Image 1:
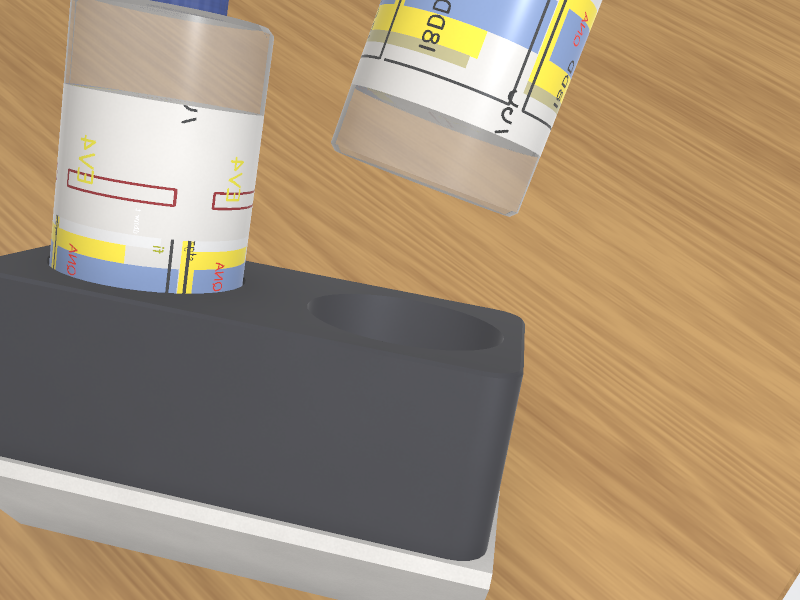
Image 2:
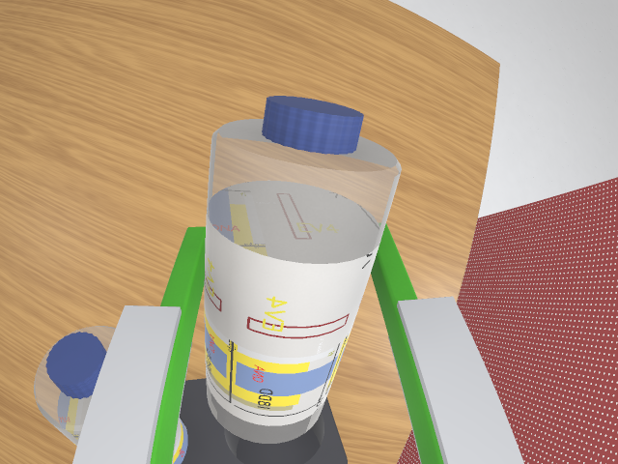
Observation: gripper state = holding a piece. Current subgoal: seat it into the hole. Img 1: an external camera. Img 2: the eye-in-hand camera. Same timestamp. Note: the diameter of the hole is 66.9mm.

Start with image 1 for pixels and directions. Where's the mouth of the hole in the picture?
(405, 319)

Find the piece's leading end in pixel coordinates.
(422, 183)

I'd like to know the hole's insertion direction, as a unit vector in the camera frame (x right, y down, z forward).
[-0.16, 0.96, 0.21]

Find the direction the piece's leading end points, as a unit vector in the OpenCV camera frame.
[-0.35, 0.92, 0.15]

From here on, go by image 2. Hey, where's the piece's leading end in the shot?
(265, 395)

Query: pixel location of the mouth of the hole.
(274, 426)

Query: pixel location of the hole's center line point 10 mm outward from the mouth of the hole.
(273, 420)

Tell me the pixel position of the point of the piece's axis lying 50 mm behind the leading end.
(274, 334)

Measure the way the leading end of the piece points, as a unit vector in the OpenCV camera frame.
[-0.17, 0.87, 0.47]

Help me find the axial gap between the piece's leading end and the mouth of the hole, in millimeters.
45.8 mm

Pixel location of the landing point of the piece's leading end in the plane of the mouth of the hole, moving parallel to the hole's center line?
(270, 426)

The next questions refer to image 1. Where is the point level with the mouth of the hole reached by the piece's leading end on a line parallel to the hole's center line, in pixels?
(399, 318)

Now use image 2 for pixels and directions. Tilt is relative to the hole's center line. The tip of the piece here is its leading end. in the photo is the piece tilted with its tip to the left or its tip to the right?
left

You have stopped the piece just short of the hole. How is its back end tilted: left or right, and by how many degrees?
Right, 10°

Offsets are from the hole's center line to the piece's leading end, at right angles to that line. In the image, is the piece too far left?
Yes

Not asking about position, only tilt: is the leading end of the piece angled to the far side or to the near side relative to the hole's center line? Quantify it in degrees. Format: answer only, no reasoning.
Near side, 5°

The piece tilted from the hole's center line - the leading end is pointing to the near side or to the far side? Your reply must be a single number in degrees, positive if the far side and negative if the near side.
-5
